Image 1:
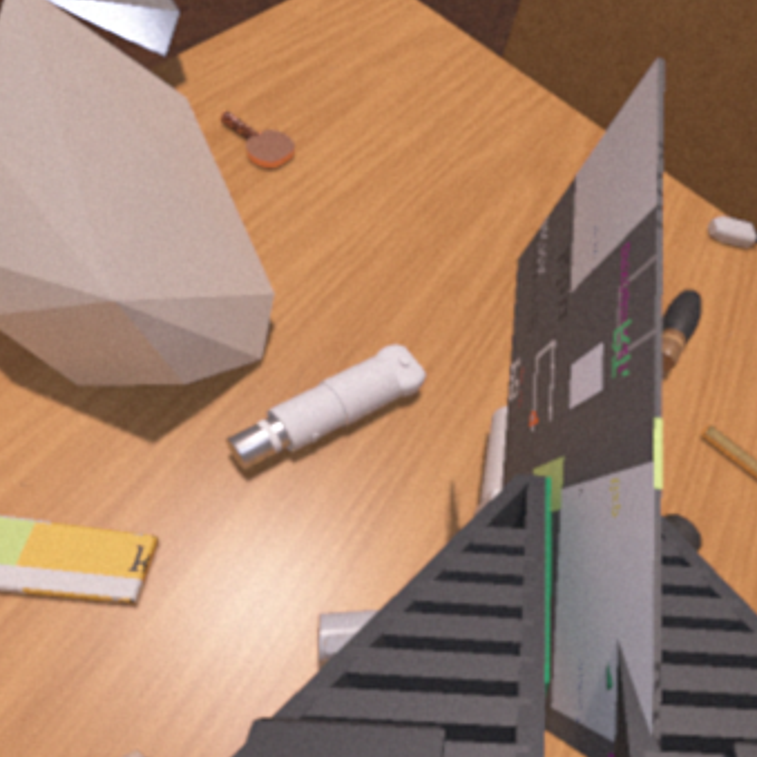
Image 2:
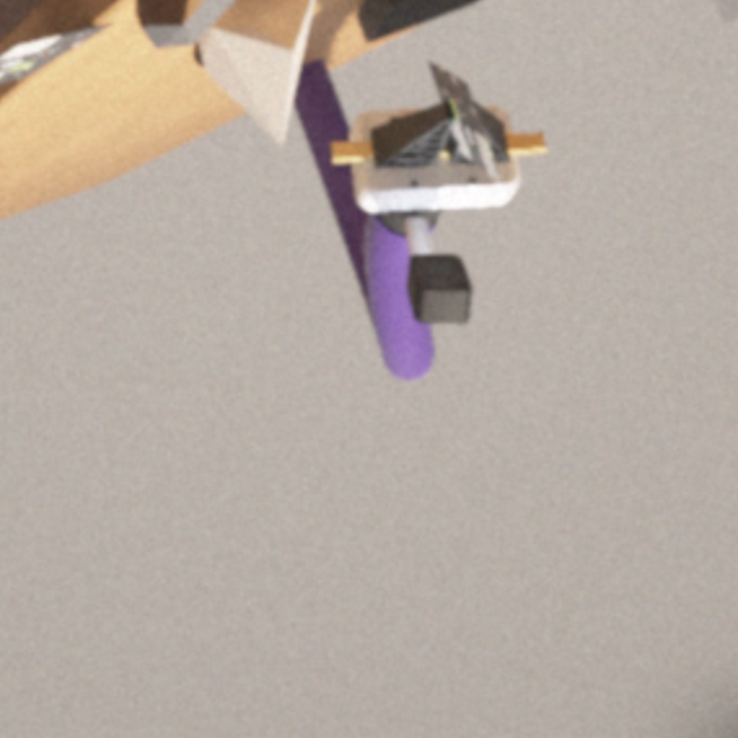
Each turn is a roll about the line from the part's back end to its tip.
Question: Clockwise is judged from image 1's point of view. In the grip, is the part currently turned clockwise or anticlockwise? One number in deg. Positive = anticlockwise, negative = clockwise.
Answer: -18
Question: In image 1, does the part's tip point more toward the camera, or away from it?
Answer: away
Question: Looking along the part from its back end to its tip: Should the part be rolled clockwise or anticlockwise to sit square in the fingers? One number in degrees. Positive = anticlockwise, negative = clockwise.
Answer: 18
